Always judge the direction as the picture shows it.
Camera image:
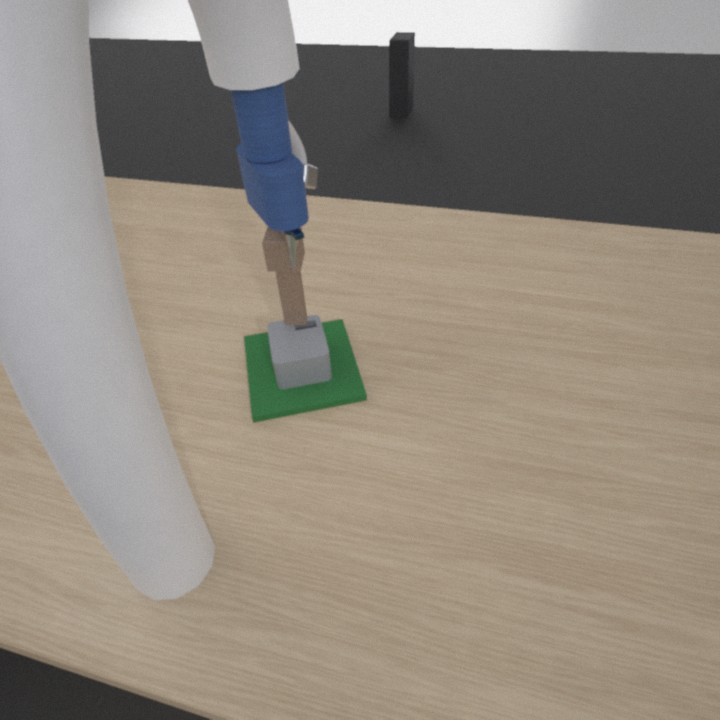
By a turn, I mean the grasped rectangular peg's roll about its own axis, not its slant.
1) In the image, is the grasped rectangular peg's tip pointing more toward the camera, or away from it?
away

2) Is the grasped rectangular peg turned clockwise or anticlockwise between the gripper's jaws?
clockwise

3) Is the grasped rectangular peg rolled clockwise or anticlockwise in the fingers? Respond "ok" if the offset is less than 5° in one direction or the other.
clockwise
